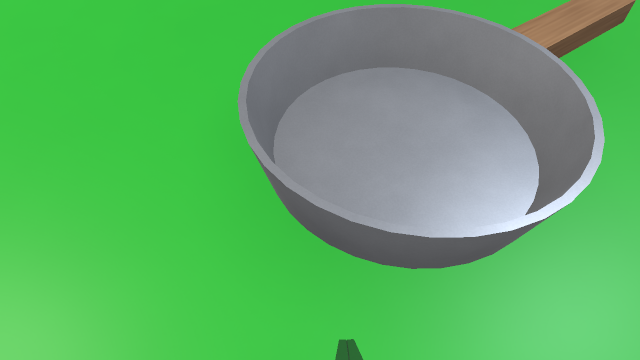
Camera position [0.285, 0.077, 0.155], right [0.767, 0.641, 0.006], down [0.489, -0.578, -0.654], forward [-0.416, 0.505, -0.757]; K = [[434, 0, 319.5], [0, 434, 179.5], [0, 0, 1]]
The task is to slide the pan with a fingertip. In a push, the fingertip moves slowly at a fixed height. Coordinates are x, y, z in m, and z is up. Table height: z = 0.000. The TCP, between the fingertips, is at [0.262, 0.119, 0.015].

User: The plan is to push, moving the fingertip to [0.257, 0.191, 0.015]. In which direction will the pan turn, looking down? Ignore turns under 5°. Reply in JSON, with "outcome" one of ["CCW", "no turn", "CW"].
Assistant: {"outcome": "CCW"}

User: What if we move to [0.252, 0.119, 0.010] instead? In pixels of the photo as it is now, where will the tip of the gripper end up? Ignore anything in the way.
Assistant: [319, 342]
